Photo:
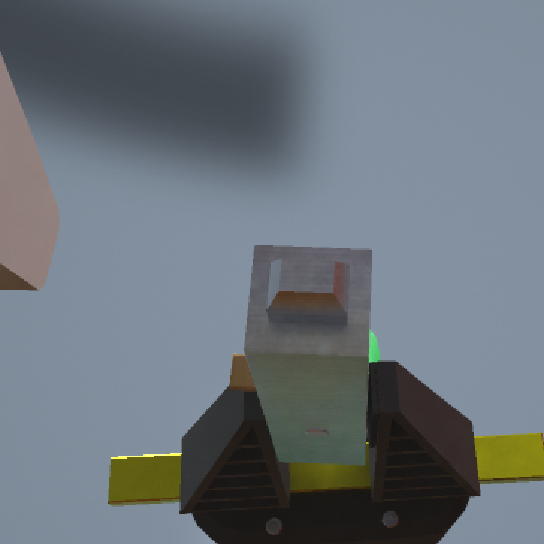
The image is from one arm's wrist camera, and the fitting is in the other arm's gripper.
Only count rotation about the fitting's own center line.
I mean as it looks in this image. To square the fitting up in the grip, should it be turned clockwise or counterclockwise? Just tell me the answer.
counterclockwise

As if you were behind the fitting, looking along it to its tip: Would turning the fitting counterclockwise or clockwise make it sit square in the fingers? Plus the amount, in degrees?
6° clockwise

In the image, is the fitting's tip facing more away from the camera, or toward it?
toward

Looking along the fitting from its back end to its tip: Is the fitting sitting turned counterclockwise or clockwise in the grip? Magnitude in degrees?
6° counterclockwise
